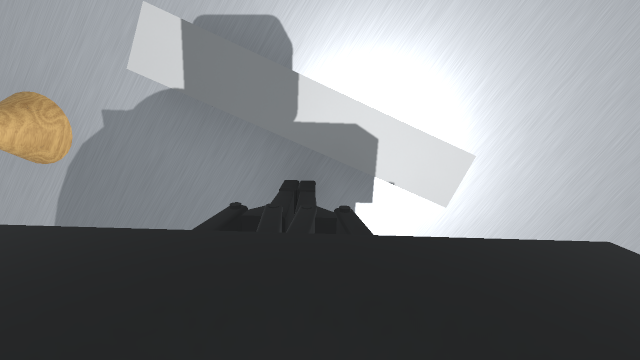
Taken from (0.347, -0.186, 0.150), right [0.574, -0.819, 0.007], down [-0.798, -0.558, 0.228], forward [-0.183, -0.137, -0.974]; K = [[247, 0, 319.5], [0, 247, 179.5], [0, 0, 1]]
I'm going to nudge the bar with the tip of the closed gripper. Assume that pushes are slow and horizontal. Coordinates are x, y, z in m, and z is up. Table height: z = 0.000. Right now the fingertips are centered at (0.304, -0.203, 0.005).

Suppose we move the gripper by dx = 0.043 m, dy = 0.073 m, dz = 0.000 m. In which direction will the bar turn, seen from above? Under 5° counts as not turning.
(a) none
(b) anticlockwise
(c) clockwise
c
